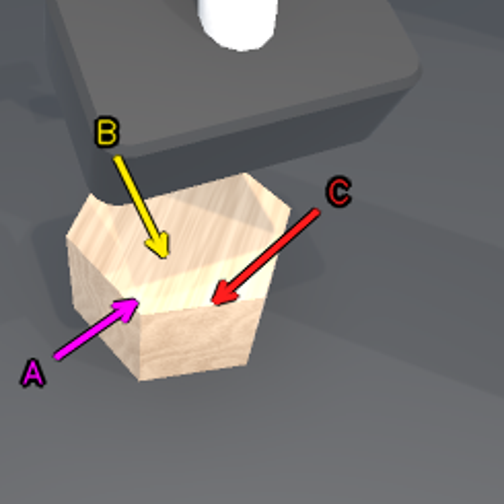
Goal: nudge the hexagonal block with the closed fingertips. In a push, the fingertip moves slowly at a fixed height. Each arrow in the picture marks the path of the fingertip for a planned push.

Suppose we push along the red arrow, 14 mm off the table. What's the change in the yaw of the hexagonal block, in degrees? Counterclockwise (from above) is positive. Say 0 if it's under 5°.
-31
